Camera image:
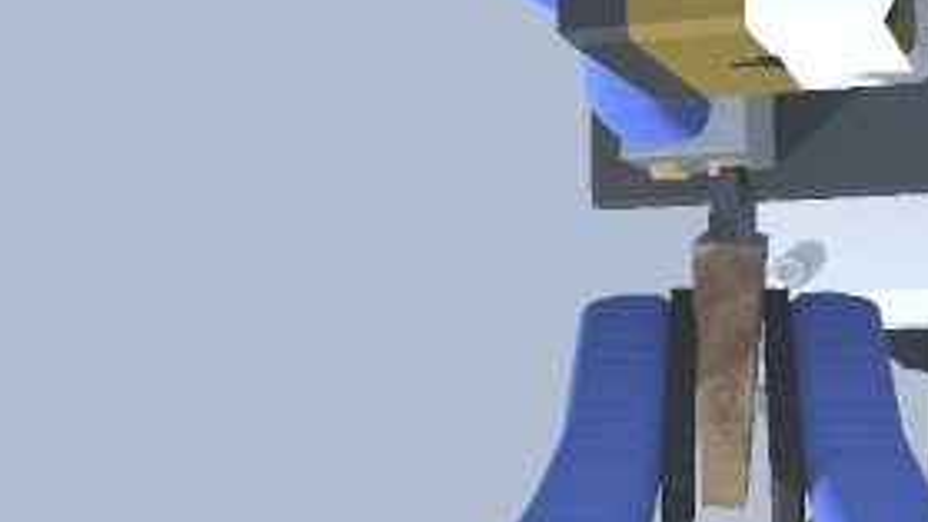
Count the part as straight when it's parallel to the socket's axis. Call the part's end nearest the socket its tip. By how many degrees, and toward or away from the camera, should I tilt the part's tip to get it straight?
13.6 degrees, away from the camera.

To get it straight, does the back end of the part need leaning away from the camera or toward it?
Toward the camera

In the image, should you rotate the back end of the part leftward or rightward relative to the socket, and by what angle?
Rightward, 2.2°

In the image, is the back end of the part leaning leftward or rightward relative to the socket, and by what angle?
Leftward, 2.2°

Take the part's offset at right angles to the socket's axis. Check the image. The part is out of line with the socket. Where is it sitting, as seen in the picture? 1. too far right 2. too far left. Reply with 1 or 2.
2

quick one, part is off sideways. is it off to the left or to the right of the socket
to the left

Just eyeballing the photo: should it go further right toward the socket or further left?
It should go further right.

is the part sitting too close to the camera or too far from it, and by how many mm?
too far from the camera, 4.0 mm

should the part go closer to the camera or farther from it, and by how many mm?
closer to the camera, 4.0 mm
